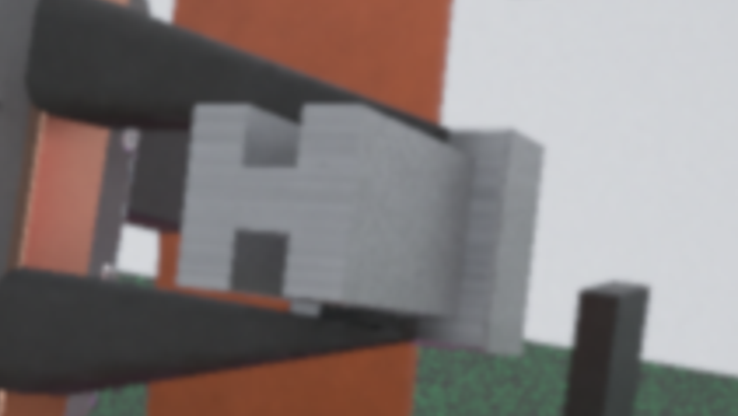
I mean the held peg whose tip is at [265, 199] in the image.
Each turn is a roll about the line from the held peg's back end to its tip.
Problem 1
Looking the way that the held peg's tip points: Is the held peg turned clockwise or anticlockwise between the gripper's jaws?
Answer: clockwise
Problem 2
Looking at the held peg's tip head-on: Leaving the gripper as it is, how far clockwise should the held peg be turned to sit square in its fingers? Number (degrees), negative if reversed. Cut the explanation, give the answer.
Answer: 3.3
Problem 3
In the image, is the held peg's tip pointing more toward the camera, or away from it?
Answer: toward
